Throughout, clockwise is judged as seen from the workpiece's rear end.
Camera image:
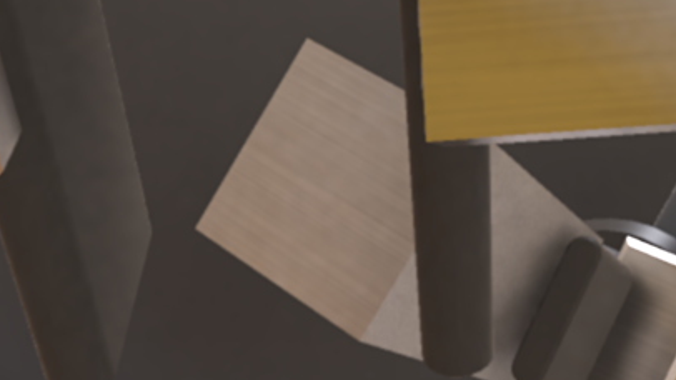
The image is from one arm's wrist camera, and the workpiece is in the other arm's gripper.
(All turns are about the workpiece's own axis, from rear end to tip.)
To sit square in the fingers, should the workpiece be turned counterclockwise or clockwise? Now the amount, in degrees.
7° clockwise
